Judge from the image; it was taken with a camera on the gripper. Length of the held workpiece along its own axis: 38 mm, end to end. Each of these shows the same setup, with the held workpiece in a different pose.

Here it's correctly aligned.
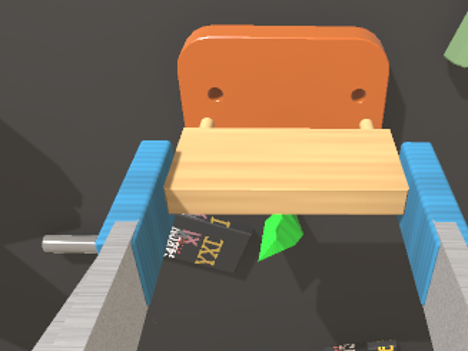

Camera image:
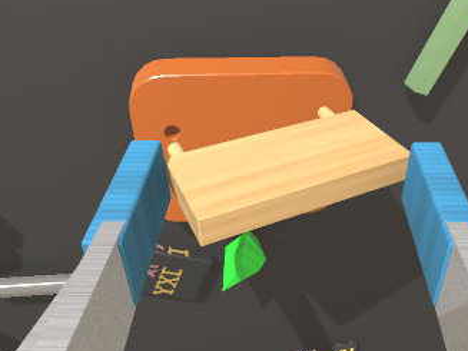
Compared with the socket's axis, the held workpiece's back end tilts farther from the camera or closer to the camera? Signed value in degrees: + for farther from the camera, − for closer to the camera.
-3
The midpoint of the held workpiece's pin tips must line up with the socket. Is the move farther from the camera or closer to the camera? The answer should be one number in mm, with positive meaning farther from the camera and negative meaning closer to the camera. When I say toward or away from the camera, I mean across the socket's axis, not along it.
5.7
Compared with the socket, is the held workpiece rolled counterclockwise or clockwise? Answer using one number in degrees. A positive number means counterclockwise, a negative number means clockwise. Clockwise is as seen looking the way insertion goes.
2
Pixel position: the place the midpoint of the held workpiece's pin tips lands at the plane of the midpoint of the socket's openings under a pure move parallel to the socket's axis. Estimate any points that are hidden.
[250, 113]
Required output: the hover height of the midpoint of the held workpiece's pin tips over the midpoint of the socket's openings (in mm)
8.3

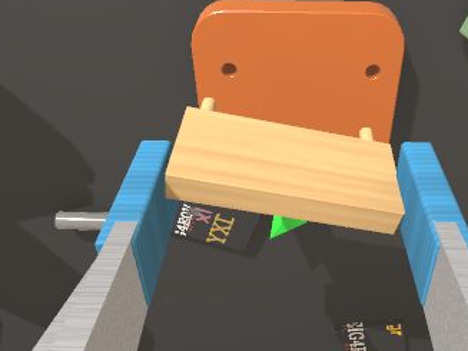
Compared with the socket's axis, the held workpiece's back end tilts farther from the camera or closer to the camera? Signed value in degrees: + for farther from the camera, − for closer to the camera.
3
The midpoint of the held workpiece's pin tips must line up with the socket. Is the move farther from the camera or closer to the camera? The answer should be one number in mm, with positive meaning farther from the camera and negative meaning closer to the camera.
-3.9
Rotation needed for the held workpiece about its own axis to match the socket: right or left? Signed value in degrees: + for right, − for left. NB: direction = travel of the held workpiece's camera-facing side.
-11
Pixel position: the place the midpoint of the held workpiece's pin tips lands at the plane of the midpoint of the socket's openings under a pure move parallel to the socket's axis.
[289, 82]
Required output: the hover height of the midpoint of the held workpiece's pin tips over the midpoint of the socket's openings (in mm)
22.9

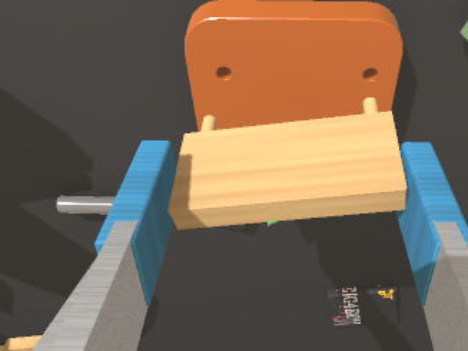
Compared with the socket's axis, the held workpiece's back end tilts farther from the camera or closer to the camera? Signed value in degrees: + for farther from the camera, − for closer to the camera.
0
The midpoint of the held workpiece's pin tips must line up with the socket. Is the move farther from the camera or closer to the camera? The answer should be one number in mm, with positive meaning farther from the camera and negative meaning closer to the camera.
1.3
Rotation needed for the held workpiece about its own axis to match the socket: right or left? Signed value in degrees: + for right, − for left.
9
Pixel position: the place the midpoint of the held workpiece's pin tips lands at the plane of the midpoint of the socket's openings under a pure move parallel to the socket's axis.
[288, 70]
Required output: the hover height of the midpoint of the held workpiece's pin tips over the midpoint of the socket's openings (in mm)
20.0

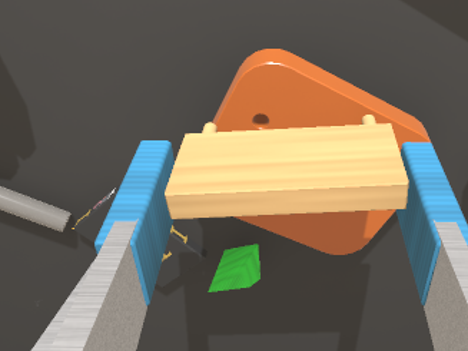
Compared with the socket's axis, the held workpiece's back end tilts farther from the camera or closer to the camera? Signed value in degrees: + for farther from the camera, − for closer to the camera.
0
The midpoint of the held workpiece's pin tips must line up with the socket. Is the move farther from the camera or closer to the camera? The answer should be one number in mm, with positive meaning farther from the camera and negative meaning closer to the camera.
11.7
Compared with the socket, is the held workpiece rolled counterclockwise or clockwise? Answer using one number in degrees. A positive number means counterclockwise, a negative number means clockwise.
32
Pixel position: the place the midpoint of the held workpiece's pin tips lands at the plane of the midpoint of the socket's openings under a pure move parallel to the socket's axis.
[288, 122]
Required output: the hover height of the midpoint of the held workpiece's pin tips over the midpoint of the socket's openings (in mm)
0.6

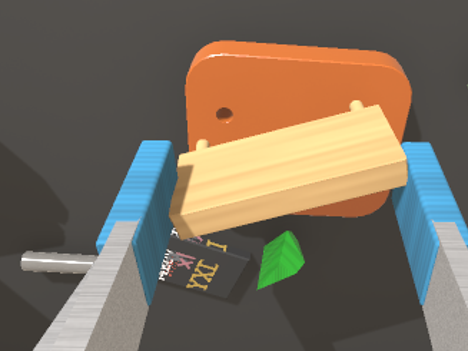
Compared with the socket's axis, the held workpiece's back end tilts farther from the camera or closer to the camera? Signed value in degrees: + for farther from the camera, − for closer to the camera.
-1
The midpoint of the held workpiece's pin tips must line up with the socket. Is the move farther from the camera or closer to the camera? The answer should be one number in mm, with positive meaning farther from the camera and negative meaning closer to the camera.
1.0
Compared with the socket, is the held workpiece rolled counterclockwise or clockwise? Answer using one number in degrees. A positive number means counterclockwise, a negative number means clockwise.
18
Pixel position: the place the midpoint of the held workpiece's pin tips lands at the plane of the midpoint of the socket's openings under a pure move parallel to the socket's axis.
[278, 117]
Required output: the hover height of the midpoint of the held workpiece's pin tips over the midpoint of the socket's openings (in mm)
4.5

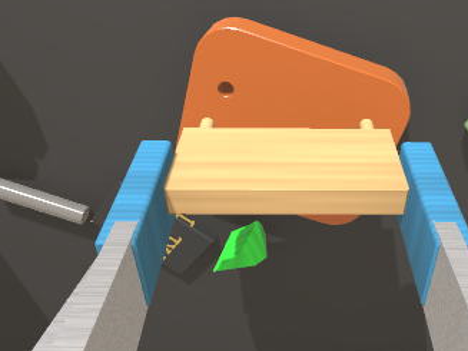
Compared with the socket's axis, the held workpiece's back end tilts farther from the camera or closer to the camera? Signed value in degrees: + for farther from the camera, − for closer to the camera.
1
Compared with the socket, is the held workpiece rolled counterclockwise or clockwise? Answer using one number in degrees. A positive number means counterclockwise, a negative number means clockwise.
16
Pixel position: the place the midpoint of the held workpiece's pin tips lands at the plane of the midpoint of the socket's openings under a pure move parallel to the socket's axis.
[289, 112]
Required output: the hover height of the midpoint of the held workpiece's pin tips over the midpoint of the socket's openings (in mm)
7.3

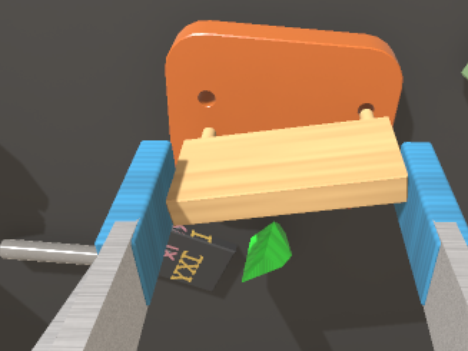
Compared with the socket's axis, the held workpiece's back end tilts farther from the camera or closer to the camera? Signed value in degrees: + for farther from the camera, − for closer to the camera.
0
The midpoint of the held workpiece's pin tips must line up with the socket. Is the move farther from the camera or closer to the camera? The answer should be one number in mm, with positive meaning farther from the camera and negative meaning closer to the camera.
-5.3
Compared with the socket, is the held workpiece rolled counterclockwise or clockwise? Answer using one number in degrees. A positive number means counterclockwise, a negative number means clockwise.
12
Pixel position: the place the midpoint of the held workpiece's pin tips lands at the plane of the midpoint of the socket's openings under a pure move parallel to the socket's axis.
[287, 120]
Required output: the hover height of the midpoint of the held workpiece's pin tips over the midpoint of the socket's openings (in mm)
1.5
